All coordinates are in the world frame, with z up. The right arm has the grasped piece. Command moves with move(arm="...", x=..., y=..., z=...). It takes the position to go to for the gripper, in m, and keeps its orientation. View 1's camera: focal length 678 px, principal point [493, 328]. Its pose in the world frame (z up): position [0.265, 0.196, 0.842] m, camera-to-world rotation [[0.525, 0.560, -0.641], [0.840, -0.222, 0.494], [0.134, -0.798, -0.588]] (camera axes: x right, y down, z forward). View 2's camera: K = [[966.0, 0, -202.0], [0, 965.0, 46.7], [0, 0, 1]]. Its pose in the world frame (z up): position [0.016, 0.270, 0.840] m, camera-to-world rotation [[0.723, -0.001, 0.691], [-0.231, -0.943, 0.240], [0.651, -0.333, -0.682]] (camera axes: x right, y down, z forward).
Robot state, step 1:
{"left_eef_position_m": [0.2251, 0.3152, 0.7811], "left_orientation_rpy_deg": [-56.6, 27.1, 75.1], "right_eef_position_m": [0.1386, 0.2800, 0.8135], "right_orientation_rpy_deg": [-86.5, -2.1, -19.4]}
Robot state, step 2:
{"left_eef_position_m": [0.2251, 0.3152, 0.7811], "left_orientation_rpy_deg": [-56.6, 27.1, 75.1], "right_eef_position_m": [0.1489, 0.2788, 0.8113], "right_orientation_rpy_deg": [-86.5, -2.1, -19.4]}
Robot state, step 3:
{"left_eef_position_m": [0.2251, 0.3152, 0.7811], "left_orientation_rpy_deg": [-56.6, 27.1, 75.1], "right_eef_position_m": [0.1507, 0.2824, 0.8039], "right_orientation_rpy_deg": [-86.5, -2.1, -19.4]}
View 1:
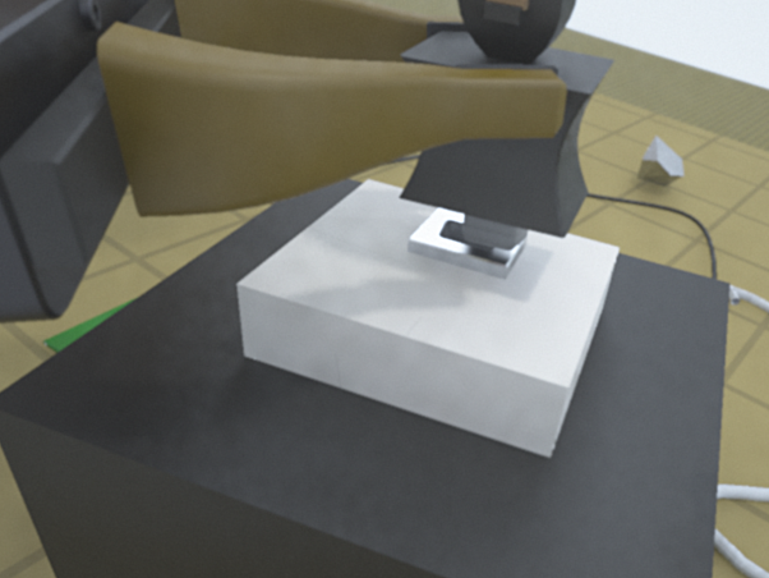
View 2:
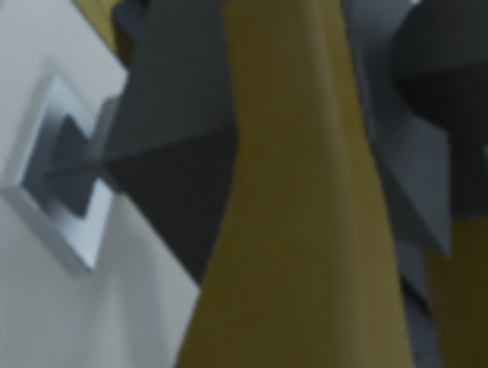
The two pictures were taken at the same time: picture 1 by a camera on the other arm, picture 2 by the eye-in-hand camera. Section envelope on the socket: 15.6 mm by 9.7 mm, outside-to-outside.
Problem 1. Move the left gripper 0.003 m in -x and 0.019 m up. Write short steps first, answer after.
Now at [0.2251, 0.3152, 0.7811]
Move by [-0.0030, 0.0000, 0.0190]
x: 0.2251 - 0.0030 = 0.2221
y: 0.3152 + 0.0000 = 0.3152
z: 0.7811 + 0.0190 = 0.8001
=> move(arm="left", x=0.2221, y=0.3152, z=0.8001)
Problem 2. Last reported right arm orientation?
[-86.5, -2.1, -19.4]
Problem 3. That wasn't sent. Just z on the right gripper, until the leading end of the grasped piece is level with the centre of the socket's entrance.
move(arm="right", x=0.1507, y=0.2824, z=0.8012)
